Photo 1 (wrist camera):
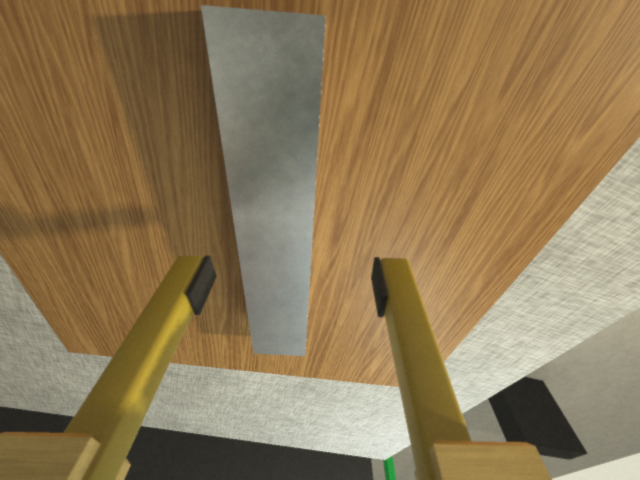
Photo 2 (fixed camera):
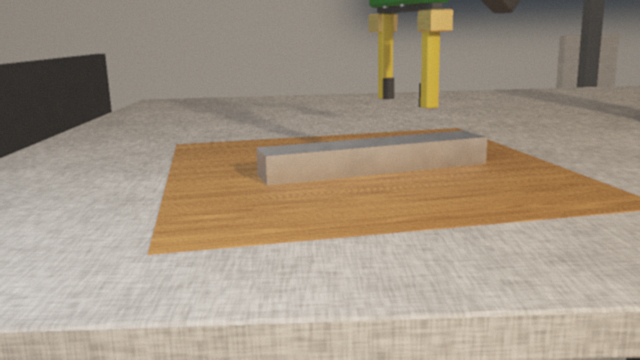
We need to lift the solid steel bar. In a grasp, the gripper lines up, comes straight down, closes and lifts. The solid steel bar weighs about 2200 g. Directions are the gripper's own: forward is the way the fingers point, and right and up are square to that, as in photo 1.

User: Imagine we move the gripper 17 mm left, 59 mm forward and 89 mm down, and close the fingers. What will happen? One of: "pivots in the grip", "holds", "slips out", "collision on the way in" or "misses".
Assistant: pivots in the grip
